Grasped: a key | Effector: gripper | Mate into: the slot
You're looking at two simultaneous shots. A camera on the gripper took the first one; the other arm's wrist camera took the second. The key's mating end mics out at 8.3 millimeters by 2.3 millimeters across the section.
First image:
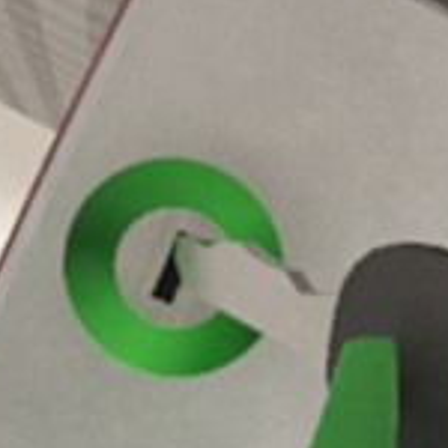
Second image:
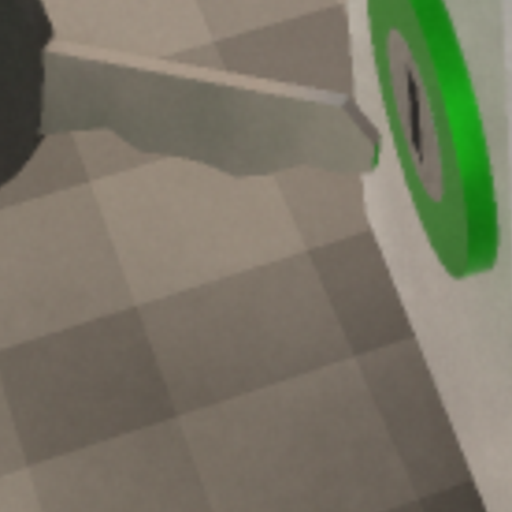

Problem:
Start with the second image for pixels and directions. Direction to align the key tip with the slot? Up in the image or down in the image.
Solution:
up
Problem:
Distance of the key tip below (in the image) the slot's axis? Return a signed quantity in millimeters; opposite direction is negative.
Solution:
2.2
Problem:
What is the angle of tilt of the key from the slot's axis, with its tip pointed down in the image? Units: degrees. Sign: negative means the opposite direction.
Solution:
25
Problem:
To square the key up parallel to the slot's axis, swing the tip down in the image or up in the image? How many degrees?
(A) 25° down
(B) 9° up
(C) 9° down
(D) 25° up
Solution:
D
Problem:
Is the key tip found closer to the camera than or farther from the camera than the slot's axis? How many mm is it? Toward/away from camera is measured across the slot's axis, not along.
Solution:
farther, 1.7 mm
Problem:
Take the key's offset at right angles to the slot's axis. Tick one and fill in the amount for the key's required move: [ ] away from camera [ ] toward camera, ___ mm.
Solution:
Toward camera, 1.7 mm
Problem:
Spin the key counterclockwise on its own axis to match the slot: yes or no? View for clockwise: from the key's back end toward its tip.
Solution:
no
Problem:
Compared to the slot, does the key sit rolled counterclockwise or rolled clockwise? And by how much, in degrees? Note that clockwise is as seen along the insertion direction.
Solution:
counterclockwise, 20°
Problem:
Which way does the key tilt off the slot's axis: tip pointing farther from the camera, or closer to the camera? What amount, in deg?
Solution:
closer, 20°
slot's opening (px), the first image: [175, 267]
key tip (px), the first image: [184, 245]
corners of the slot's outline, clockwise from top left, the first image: [179, 229], [201, 239], [171, 306], [149, 296]
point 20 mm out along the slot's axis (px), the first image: [196, 275]
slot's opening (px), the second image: [415, 115]
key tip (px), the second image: [376, 154]
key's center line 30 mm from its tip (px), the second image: [20, 86]
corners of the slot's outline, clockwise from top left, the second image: [406, 63], [418, 87], [423, 166], [412, 141]
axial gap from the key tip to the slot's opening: 3.5 mm
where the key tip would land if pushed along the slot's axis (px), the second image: [418, 142]
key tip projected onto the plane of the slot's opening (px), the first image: [181, 245]
